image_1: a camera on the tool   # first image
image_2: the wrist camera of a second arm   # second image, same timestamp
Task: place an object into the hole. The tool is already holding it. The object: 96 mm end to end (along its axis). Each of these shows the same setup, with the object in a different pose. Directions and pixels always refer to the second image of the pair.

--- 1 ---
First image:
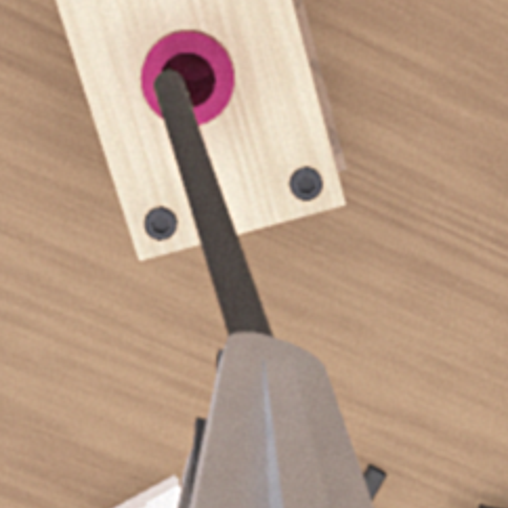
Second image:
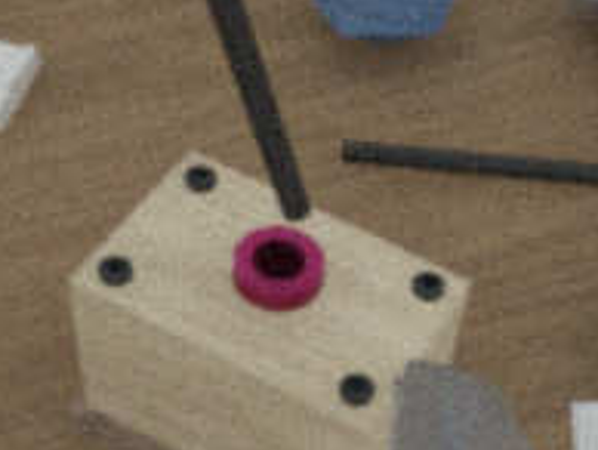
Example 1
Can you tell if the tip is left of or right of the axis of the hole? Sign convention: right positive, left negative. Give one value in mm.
2.4
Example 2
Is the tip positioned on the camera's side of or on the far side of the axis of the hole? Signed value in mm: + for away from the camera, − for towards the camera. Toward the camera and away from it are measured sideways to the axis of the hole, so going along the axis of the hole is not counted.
1.3
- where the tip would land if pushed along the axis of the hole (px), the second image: (294, 254)
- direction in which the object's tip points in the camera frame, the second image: [0.18, 0.60, 0.78]
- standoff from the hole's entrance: 10.0 mm

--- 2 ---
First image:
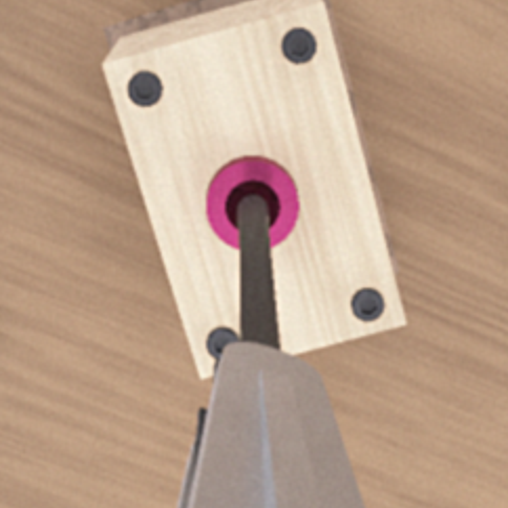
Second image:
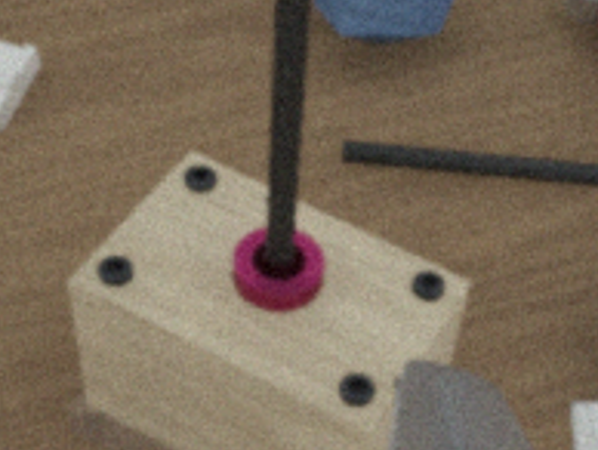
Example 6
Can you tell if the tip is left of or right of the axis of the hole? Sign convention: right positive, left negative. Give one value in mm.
0.0
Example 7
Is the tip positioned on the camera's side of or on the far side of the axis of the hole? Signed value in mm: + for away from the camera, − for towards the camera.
0.0
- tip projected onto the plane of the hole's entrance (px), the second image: (279, 259)
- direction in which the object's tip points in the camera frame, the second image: [-0.12, 0.57, 0.81]
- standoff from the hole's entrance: 1.5 mm

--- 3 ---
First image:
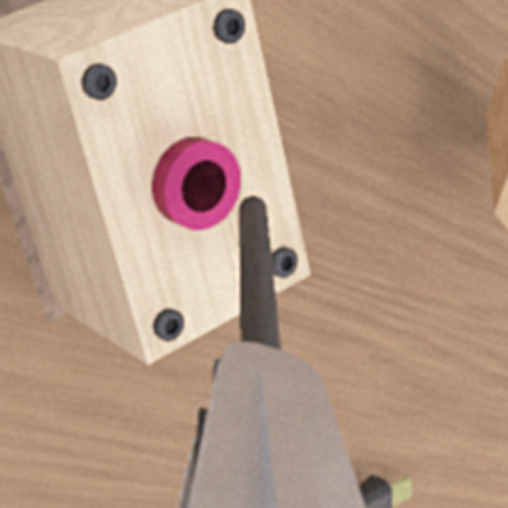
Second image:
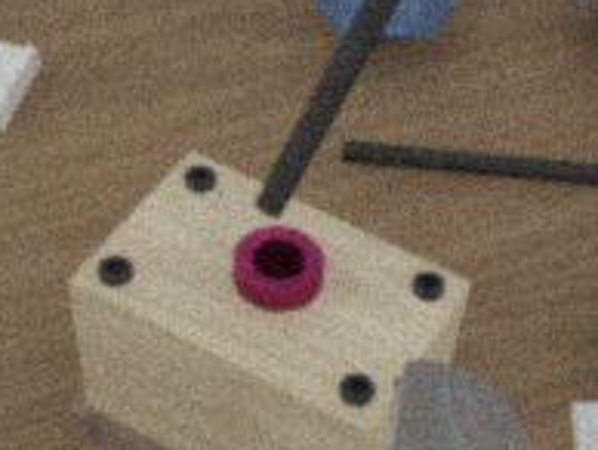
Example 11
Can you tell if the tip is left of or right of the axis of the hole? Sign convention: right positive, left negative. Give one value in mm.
-2.3
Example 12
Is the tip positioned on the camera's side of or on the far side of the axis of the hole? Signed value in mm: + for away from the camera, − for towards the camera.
-0.2
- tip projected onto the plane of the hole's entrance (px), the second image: (265, 259)
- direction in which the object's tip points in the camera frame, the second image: [-0.50, 0.77, 0.41]
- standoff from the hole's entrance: 11.6 mm

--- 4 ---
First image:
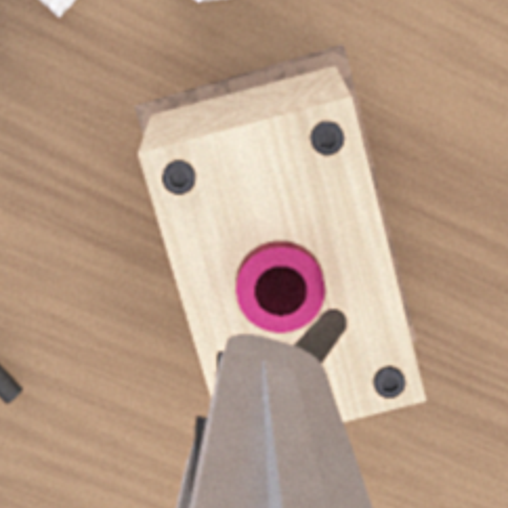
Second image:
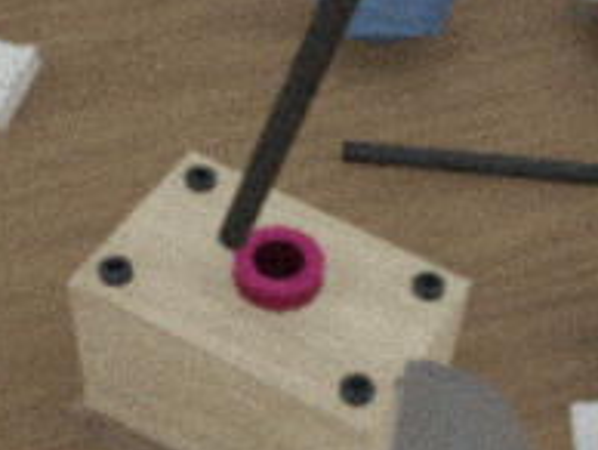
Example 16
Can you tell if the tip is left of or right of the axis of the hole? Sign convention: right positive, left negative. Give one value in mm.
-7.7
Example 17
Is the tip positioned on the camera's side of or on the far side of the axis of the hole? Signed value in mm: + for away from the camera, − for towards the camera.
-4.1
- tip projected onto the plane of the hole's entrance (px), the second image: (231, 276)
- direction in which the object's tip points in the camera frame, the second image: [-0.39, 0.51, 0.76]
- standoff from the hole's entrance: 8.7 mm

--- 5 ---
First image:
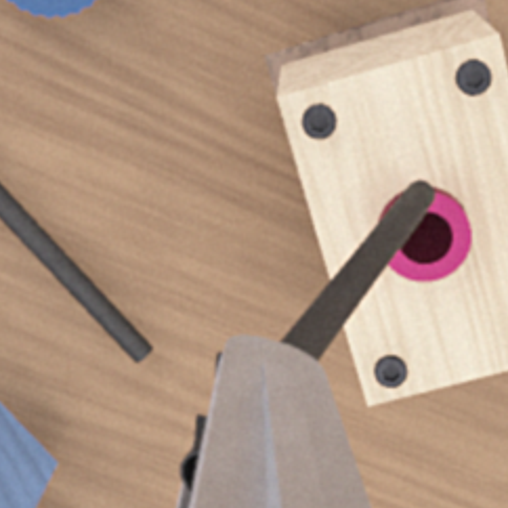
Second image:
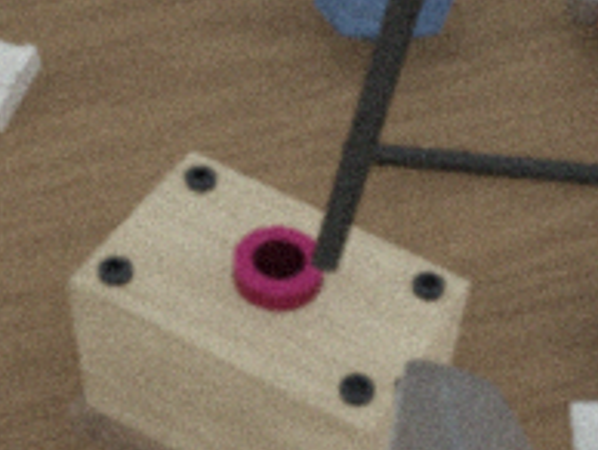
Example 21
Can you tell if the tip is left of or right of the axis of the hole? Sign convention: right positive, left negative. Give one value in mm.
7.3
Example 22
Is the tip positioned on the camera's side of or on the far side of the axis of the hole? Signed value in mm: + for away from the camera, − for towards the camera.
-4.8
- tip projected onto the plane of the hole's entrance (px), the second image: (322, 285)
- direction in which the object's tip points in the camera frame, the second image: [-0.29, 0.71, 0.64]
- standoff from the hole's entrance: 5.2 mm

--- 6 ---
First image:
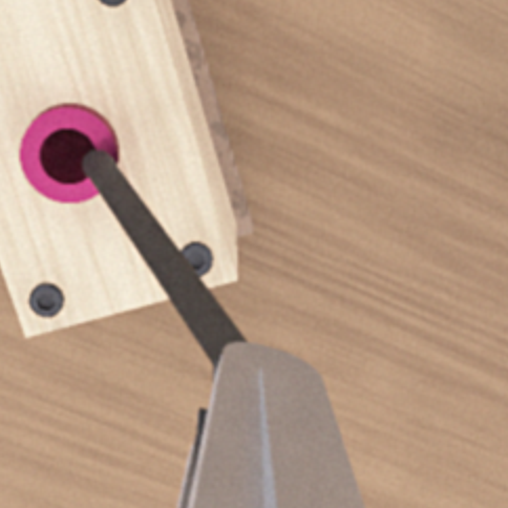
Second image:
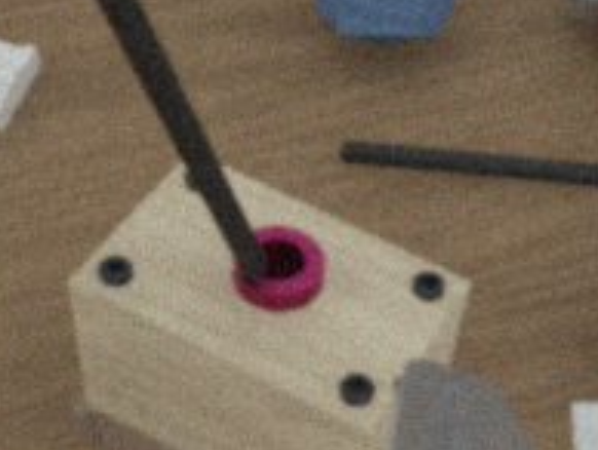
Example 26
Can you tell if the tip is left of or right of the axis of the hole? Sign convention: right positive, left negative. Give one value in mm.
-3.9
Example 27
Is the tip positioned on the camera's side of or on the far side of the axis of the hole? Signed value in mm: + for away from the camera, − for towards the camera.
-2.6
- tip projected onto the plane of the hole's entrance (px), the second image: (254, 269)
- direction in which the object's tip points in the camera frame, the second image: [0.17, 0.43, 0.89]
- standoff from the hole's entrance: 0.9 mm
